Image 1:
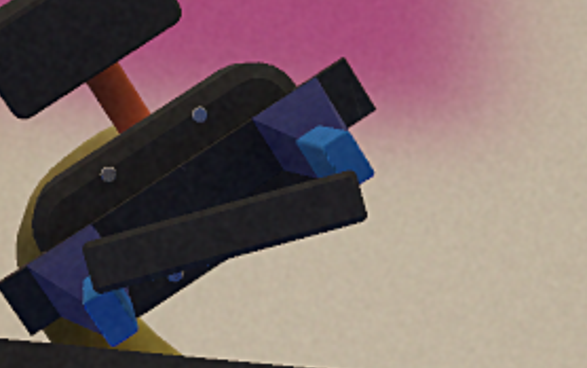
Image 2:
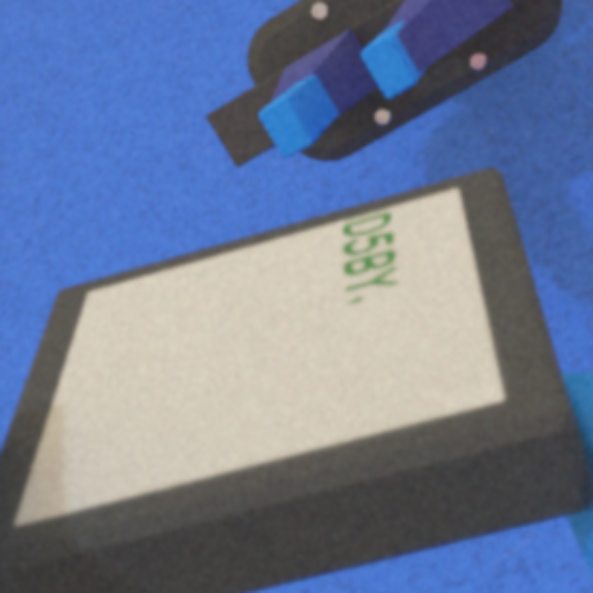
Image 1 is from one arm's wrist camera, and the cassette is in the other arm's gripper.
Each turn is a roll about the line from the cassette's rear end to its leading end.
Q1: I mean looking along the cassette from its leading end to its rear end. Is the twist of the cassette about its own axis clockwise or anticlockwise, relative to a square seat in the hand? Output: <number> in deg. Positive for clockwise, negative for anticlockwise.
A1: 18

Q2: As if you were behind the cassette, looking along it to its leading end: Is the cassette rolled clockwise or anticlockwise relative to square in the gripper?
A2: Anticlockwise

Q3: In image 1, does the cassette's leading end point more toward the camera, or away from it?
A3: Toward

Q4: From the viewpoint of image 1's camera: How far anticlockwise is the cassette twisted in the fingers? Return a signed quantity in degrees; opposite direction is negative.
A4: -18

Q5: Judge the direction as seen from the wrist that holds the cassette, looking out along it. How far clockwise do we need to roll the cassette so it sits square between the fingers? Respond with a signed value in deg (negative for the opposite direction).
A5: 18
